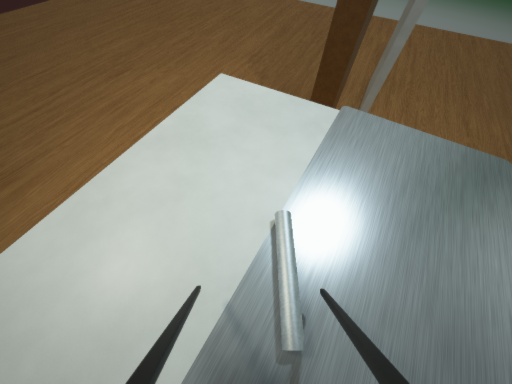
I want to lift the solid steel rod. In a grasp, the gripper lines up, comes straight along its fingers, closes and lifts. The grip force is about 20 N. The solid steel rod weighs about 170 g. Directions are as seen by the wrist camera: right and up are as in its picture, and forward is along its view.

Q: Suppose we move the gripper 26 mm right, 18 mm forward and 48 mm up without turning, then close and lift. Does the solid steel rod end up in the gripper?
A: No

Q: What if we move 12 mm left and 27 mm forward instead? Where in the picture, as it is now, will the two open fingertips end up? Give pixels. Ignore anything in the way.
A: [194, 273] and [296, 276]
